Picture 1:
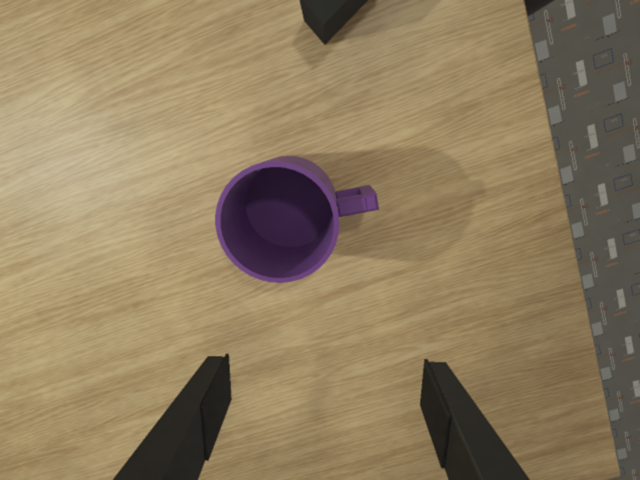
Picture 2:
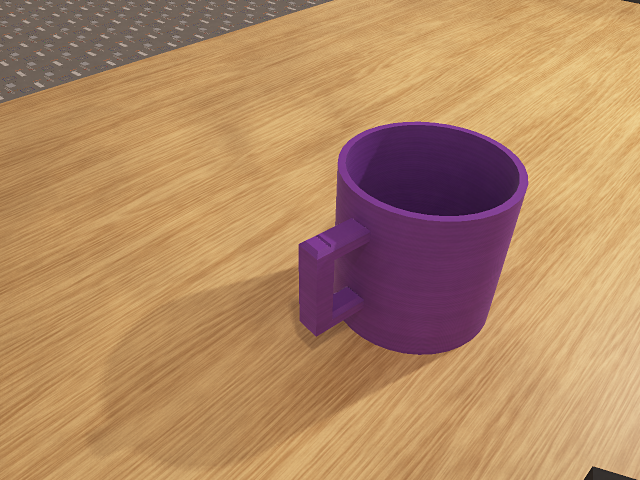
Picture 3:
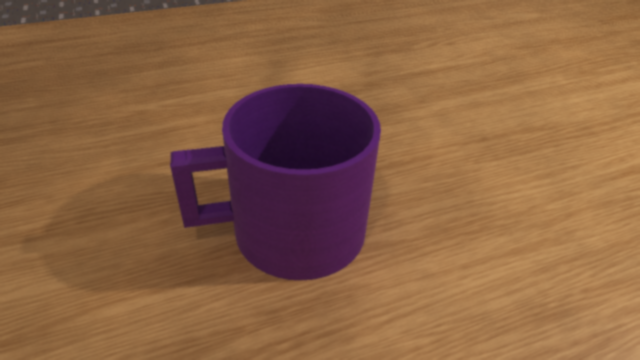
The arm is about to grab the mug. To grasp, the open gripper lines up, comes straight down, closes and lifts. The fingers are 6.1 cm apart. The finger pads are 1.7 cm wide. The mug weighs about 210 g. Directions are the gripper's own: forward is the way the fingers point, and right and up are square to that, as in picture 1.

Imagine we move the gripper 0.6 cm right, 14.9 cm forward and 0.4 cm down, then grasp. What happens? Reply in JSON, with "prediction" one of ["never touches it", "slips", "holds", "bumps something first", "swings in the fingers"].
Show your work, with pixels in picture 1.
Open fingertips: [293, 252] and [379, 253]
Their height above the table: 6.4 cm
Way in: clear.
The fingers overlap it by 1.5 cm from their tips.
Width at the pads: 0.9 cm
Once gripped, the pads press on it head-on.
Weight: about 210 g
Center of mass: [292, 210], 3.5 cm horizontally from the middle of where it's gripped
The pads can hold that.
Answer: {"prediction": "holds"}
